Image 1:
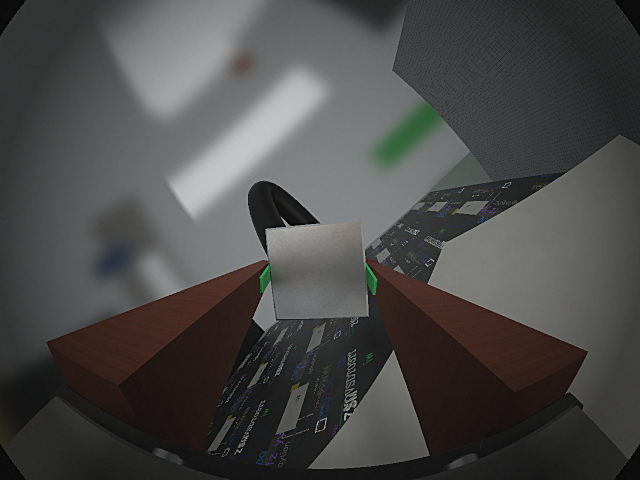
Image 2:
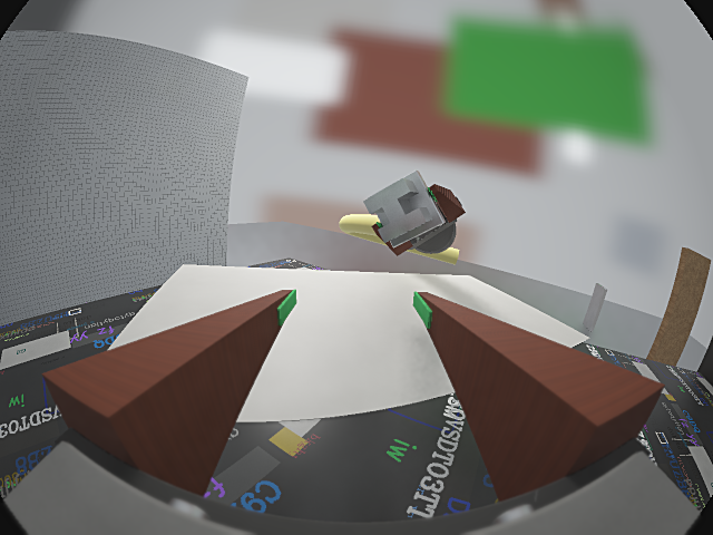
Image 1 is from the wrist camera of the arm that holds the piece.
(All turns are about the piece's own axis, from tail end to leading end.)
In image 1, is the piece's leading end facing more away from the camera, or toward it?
away
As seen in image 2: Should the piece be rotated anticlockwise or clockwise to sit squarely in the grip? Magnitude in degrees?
anticlockwise, 6°
